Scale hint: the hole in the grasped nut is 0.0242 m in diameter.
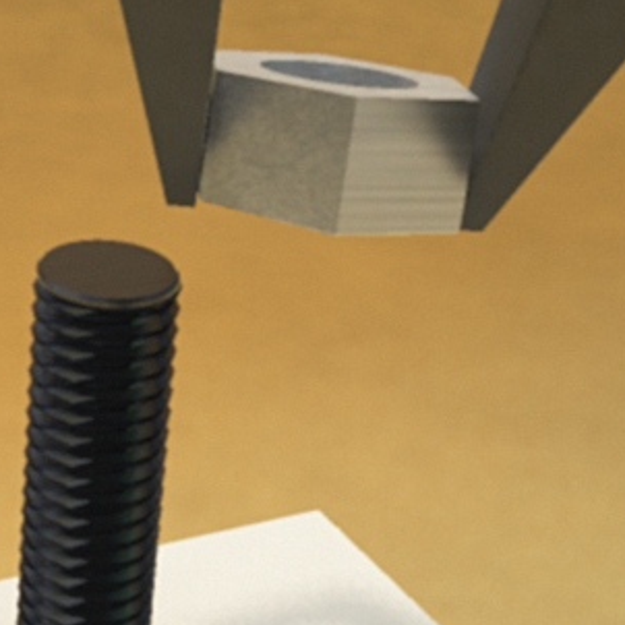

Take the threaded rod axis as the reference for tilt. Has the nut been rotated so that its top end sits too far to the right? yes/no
yes
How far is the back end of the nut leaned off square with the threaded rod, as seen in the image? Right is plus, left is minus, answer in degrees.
2°
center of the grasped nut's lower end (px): (319, 200)
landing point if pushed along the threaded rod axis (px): (311, 269)
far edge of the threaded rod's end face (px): (114, 240)
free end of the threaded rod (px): (108, 267)
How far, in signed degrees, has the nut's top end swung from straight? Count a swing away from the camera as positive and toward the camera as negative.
+10°
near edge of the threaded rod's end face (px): (100, 297)
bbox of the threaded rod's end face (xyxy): [40, 239, 176, 298]
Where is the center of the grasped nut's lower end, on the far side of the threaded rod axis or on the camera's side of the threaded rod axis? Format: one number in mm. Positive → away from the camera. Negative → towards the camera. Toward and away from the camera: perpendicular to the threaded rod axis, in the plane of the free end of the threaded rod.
7.8
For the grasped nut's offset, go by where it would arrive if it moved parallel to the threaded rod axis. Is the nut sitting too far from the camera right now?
Yes
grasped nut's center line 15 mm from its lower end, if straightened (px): (330, 111)
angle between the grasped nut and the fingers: 45 degrees
